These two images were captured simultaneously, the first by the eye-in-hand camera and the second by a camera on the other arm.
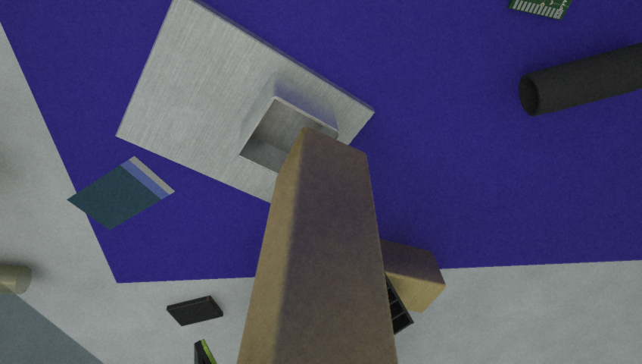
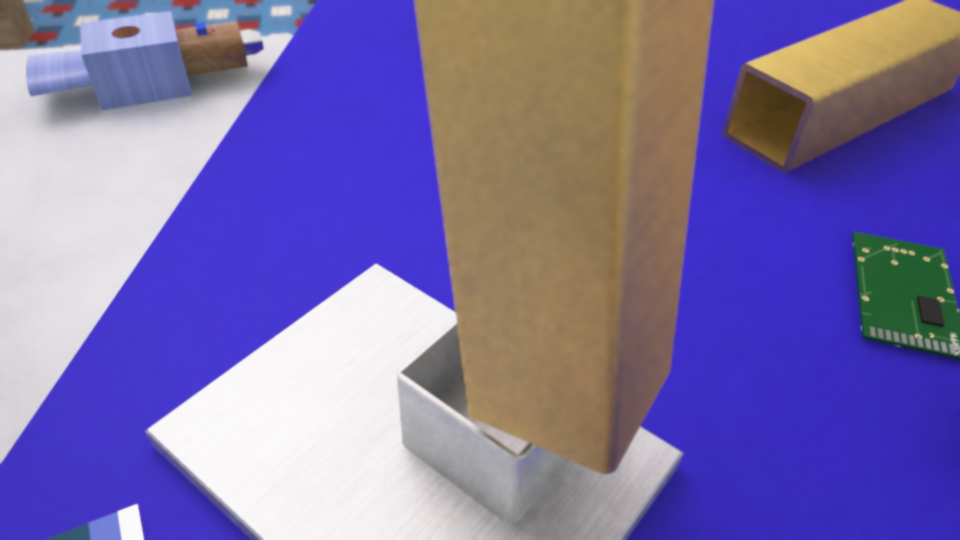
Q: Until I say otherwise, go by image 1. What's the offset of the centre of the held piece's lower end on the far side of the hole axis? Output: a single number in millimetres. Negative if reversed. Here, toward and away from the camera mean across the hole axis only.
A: 10
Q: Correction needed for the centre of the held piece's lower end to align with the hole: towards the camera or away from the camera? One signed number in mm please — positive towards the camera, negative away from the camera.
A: 10
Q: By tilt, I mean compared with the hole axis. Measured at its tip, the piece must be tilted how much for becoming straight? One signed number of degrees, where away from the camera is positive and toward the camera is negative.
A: -5°
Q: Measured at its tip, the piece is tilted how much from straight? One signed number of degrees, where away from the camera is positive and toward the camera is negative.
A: +5°
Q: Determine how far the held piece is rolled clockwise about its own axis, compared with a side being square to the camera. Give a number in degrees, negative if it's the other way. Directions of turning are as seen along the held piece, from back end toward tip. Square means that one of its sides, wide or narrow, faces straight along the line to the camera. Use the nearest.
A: 24
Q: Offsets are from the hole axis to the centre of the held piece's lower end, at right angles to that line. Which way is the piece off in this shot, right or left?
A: It's off to the right.
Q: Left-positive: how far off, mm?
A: -13 mm
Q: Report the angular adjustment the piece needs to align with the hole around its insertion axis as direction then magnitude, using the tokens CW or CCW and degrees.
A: CW 8
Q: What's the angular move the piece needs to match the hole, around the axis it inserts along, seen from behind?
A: 8 degrees clockwise
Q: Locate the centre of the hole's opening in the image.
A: [288, 144]
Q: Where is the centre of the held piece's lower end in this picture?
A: [320, 167]
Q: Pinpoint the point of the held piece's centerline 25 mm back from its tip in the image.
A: [319, 203]
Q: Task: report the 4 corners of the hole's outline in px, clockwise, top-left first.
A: [274, 98], [337, 133], [299, 183], [238, 154]
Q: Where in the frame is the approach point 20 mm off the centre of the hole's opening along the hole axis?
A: [289, 172]
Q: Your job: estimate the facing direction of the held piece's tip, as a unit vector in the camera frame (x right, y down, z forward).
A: [0.02, -0.56, 0.83]
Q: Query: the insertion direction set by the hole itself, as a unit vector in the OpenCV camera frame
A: [-0.09, -0.61, 0.79]
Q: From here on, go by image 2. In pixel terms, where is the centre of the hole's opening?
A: [503, 365]
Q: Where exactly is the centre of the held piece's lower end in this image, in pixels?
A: [571, 389]
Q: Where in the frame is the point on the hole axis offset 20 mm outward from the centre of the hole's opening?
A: [508, 297]
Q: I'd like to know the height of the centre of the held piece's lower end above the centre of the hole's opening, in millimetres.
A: 5
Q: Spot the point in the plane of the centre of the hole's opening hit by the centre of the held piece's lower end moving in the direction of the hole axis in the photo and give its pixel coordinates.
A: [568, 406]
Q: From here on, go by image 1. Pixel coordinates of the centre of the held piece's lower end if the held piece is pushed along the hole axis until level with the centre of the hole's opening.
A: [319, 160]
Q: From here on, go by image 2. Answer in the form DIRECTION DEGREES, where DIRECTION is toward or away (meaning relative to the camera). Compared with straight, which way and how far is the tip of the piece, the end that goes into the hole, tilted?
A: toward 4
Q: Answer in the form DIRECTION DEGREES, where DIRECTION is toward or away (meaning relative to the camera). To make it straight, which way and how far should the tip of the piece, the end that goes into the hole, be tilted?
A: away 4
